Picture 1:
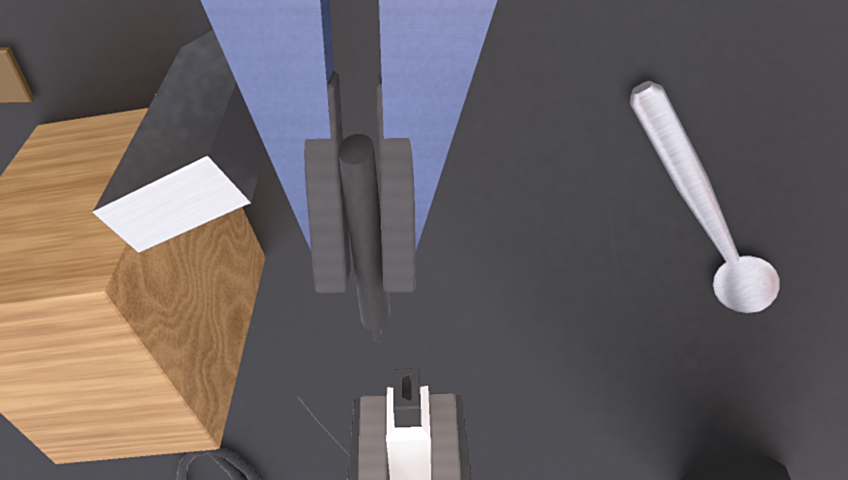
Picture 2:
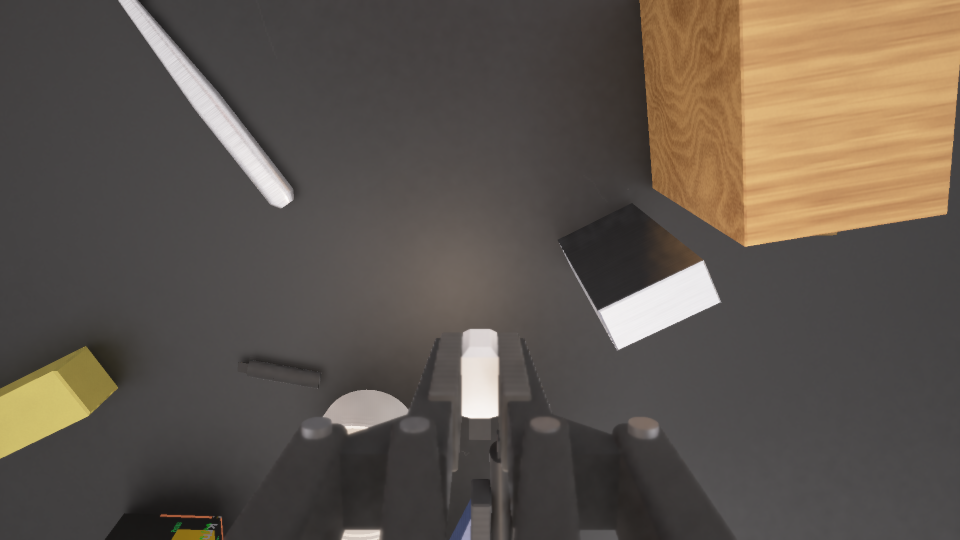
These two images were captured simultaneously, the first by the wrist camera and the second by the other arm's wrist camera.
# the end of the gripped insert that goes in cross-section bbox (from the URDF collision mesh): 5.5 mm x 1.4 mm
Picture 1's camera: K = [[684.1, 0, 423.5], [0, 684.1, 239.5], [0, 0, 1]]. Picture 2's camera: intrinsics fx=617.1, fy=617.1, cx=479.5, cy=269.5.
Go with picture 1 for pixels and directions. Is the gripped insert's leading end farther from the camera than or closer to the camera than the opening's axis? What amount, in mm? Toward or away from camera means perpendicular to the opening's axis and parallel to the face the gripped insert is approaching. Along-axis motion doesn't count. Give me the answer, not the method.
farther, 7.4 mm
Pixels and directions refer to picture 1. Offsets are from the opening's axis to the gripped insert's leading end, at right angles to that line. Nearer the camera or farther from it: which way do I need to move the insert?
Nearer the camera.
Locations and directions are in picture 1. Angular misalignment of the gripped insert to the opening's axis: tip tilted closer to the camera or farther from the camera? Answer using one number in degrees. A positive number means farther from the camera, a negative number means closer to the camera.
-2
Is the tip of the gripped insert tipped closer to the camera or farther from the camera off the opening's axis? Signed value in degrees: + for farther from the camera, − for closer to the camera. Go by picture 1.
-2
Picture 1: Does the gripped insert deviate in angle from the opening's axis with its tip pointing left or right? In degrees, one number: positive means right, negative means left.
1
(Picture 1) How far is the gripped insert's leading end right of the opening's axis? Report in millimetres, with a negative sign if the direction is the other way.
-4.6
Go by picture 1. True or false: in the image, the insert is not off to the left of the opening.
False
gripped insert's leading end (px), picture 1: [377, 333]
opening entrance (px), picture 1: [406, 387]
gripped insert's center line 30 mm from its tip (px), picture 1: [362, 201]
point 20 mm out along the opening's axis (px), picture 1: [402, 312]
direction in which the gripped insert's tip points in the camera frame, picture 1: [0.04, 0.78, 0.63]
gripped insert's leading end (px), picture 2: [499, 435]
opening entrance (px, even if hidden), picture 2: [480, 428]
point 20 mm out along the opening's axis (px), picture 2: [480, 495]
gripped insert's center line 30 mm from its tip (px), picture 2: [500, 524]
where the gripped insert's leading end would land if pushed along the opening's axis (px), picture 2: [499, 412]
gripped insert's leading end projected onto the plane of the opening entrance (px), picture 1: [380, 357]
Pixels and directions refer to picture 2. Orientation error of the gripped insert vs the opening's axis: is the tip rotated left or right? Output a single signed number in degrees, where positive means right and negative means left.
-1
